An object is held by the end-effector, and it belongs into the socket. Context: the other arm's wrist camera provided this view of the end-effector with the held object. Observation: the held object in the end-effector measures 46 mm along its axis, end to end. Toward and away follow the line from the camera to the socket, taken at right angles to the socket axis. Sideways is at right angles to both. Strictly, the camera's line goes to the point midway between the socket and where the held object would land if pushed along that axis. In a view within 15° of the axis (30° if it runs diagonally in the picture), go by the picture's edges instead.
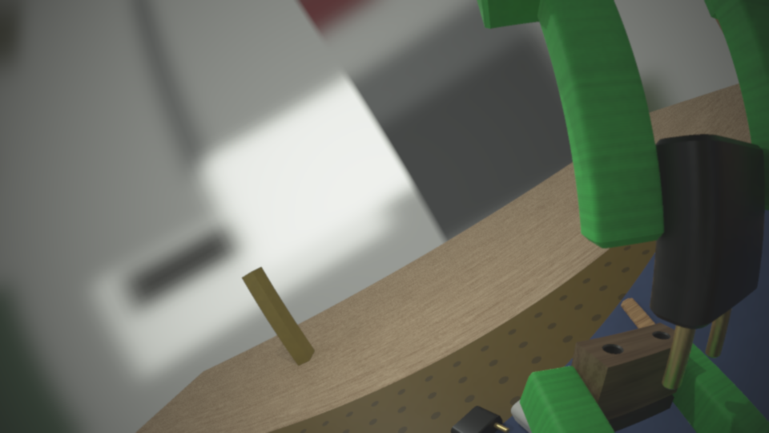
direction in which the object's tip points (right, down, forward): [0.07, 0.99, 0.08]
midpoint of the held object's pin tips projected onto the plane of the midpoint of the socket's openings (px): (692, 373)
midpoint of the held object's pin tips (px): (693, 369)
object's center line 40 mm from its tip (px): (718, 176)
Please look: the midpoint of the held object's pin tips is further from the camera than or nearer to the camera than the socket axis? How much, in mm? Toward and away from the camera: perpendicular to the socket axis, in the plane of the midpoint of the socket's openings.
nearer, 11 mm
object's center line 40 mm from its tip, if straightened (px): (723, 176)
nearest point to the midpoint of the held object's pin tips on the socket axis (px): (639, 338)
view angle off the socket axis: 67.1°
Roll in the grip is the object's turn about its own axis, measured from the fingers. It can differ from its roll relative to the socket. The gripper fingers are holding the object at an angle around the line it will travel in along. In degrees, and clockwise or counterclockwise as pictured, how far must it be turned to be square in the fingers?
26.5 degrees, clockwise
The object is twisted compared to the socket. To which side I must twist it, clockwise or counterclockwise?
Clockwise
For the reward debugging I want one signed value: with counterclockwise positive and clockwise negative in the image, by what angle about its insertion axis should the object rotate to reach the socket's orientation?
-6.1°
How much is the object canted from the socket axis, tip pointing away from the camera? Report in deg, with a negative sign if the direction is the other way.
3.0
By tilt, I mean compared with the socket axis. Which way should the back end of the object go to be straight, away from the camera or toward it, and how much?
Away from the camera, 3.0 degrees.
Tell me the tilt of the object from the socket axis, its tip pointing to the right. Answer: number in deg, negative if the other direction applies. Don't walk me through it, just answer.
2.0
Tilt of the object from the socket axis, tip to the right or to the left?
right
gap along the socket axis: 1 mm
